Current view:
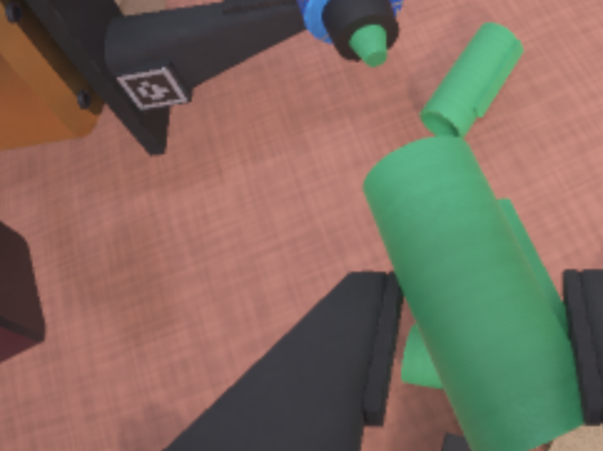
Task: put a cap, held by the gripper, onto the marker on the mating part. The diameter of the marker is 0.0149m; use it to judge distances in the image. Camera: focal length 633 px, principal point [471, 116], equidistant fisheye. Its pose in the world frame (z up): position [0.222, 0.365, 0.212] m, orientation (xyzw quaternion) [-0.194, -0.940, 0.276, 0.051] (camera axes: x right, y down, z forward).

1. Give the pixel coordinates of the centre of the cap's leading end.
[417, 170]
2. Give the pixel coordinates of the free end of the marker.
[376, 59]
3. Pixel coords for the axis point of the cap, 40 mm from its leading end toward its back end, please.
[520, 394]
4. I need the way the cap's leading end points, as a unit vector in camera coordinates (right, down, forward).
[-0.40, -0.77, 0.50]
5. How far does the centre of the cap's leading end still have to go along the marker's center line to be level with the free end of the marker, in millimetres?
27.3 mm
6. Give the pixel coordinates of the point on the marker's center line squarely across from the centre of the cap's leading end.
[427, 176]
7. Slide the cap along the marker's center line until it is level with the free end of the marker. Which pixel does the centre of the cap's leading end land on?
[366, 51]
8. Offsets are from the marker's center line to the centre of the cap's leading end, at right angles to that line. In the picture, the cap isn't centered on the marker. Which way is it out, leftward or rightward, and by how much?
Leftward, 1.1 mm
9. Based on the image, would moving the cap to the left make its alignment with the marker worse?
Yes
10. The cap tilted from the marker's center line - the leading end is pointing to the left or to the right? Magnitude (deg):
0°
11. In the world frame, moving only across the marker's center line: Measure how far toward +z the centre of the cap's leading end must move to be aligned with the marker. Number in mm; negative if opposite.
-3.3
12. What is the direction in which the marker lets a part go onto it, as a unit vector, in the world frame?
[0.00, -1.00, 0.01]
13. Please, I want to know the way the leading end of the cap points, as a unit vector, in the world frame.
[0.01, -1.00, 0.00]
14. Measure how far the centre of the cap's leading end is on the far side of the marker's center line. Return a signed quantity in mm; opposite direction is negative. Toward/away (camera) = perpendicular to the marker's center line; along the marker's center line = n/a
-3.5
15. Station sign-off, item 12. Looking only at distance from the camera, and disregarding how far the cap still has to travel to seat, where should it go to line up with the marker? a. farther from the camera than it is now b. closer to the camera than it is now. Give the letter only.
a
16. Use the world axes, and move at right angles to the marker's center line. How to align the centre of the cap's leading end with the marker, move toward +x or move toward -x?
-x
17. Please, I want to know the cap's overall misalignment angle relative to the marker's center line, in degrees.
0°
